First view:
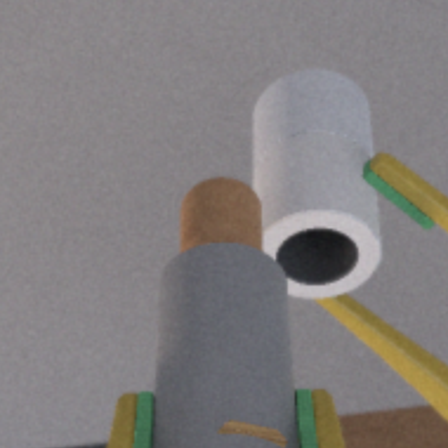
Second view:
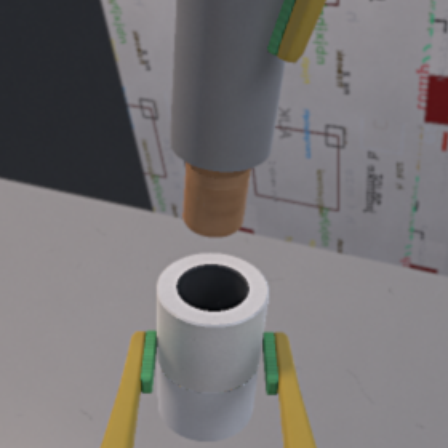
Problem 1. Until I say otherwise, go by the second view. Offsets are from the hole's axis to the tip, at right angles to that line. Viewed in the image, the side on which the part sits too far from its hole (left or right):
Left
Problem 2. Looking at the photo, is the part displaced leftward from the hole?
Yes
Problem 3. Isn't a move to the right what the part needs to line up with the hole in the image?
Yes
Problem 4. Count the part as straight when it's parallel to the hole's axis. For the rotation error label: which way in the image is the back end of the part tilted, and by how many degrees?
Right, 2.2°
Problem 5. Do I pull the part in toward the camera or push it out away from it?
Pull it in toward the camera, 22.5 mm.
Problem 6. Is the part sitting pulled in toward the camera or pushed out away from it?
Pushed out away from the camera, 22.5 mm.
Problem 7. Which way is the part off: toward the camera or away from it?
Away from the camera, 22.5 mm.
